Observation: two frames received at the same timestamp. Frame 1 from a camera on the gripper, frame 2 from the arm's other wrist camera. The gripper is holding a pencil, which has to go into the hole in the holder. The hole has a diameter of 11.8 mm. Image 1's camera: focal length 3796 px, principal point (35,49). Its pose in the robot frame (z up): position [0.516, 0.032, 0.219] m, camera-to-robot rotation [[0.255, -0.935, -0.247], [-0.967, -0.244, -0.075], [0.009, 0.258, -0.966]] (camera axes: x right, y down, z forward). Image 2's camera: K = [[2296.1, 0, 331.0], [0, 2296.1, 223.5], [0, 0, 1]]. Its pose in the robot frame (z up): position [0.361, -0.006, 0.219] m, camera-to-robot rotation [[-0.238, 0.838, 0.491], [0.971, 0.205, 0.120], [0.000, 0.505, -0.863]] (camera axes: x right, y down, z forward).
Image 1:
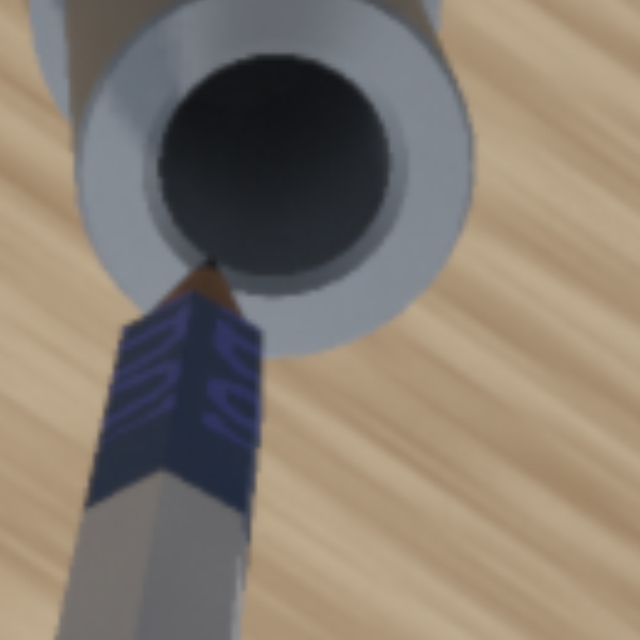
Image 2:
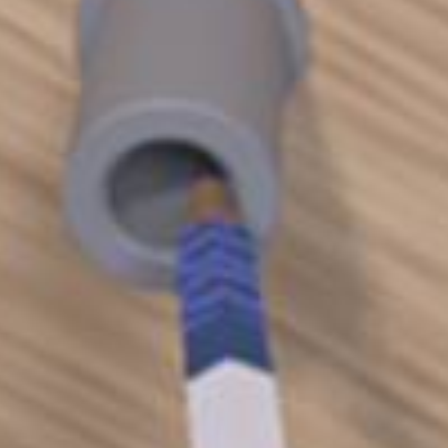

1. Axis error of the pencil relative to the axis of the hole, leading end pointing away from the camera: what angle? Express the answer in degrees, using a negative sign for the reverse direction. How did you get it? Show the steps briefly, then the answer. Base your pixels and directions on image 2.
Leading end at (204,170)
30 mm back along its center line: (225,350)
If it were straight, that would be at (185,354)
The difference has a component of 7.4 px closer to the camera
At about 10.6 px/mm, that's 7.4 / 10.6 = 0.7 mm
Its back end leans asin(0.7 / 30) = 1° that way, so its leading end points farther from the camera
So: +1
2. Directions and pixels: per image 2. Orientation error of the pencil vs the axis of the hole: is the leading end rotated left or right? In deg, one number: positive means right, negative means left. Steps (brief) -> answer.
Leading end at (204,170)
30 mm back along its center line: (225,350)
If it were straight, that would be at (185,354)
The difference has a component of 38.6 px right
At about 12.72 px/mm, that's 38.6 / 12.72 = 3.0 mm
Its back end leans asin(3.0 / 30) = 6° that way, so its leading end points left
So: -6
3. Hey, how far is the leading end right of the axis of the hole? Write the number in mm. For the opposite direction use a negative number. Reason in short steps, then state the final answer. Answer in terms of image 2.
Leading end at (204,170), hole at (170,200)
Gap along the axis ≈ 2.1 mm
Pushed straight in, it lands at (205,158)
Its miss has a component of 30.3 px right
Scale that way ≈ 10.98 px/mm
Offset = 30.3 / 10.98 = 2.8 mm
So: +2.8
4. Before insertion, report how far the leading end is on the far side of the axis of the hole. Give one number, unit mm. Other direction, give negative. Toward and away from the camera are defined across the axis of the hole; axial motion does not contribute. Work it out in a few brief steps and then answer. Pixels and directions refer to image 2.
Image 2: leading end at (204,170), hole at (170,200)
Image 1: leading end at (208,265), hole at (275,170)
Let g be the gap along the axis, d the offset away from image 2's camera, and s the offset to the right in image 2
s ≈ 2.8 mm
In image 2 it looks -3.1 mm out along the axis: 0.5 g + 0.87 d - 0.01 s = -3.1
In image 1 it looks 3.8 mm out along the axis: 0.3 g - 0.88 d - 0.36 s = 3.8
Solving: g = 2.1 mm, d = -4.7 mm
So: -4.7
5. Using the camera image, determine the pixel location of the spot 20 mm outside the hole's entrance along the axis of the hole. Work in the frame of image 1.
(306,298)
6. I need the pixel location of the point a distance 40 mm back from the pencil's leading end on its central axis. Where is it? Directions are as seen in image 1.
(158,584)
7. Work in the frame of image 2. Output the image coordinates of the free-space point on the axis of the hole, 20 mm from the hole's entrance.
(155,318)
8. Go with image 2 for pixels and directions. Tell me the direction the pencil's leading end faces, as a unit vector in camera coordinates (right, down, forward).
[-0.10, -0.49, 0.86]
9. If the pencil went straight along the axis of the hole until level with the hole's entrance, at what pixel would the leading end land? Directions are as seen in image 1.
(206,252)
